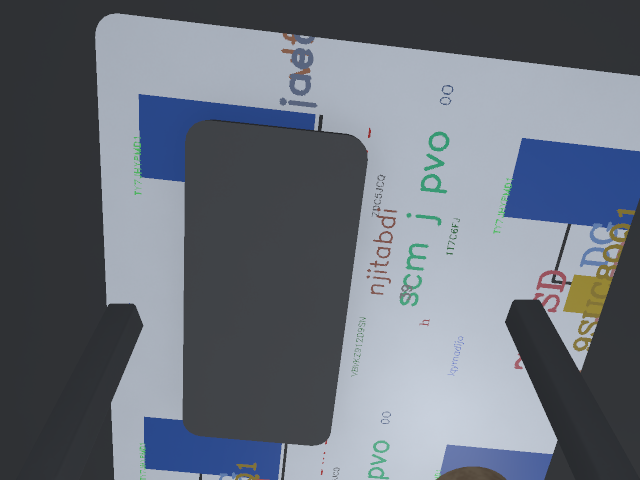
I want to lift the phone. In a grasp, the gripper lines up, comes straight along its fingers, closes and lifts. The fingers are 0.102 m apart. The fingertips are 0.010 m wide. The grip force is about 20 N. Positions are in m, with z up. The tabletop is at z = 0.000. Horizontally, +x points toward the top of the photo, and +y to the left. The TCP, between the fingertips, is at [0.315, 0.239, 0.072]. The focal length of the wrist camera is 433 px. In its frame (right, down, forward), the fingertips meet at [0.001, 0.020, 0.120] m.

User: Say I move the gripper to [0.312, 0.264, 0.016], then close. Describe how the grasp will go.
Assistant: The fingers miss it, and close on air.

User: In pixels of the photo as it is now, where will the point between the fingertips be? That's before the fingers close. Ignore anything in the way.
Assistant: [259, 253]
